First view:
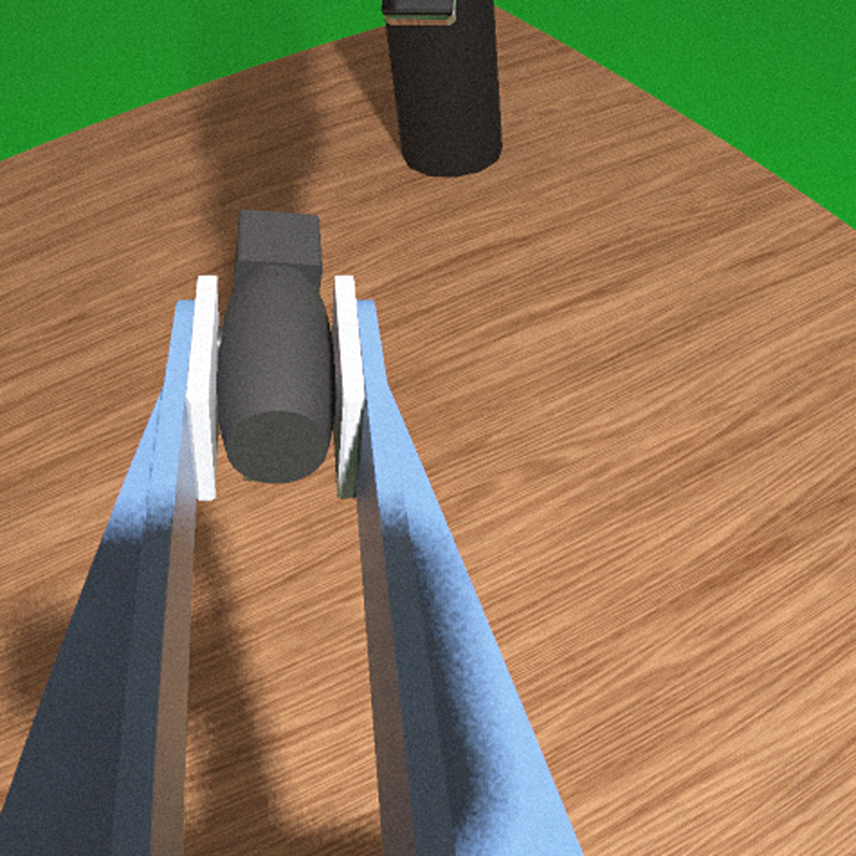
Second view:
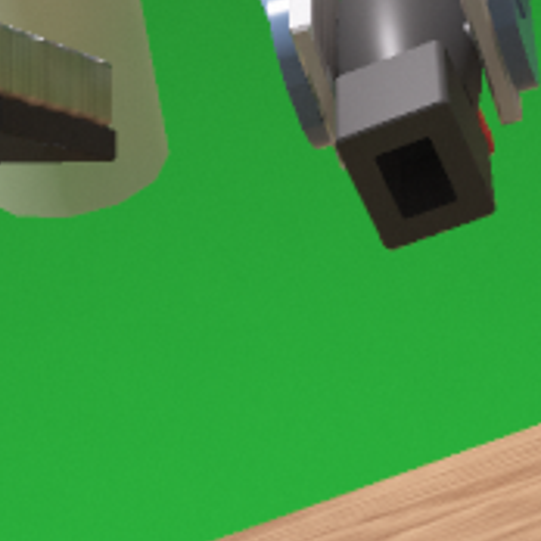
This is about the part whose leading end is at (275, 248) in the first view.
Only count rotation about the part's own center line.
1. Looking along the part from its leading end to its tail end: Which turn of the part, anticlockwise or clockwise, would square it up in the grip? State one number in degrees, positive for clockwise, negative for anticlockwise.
5
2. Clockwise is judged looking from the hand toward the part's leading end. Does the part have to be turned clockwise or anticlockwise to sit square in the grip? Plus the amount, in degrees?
5 degrees anticlockwise
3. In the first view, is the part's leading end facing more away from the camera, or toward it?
Away
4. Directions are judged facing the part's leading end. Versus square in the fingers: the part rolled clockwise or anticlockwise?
Anticlockwise
